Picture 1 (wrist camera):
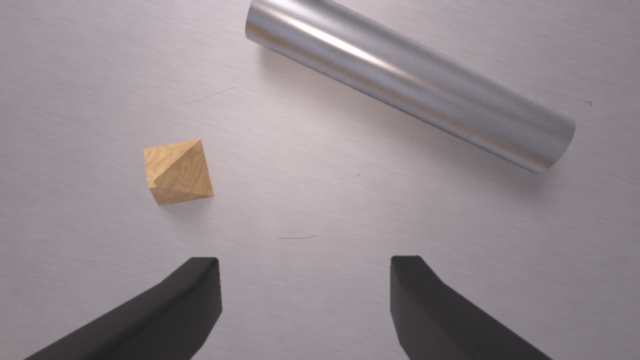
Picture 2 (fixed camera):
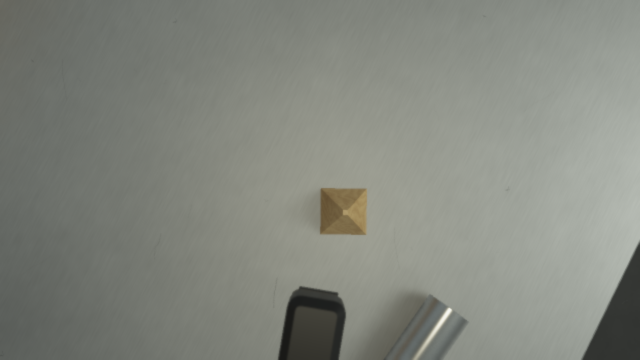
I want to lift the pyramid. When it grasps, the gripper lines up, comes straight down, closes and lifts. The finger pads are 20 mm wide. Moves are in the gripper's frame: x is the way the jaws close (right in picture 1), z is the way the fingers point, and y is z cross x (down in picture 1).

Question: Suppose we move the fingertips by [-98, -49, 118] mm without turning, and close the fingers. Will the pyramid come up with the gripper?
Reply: No

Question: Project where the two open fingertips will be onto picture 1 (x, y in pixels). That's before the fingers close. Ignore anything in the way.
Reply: [113, 125] and [200, 123]

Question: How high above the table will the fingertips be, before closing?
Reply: 23 mm

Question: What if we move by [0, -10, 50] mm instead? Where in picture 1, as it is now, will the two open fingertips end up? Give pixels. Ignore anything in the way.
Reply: [252, 213] and [374, 212]

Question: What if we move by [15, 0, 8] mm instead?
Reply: [272, 275] and [433, 274]

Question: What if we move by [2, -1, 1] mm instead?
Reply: [228, 281] and [396, 280]

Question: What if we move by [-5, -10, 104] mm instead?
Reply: [262, 189] and [354, 188]
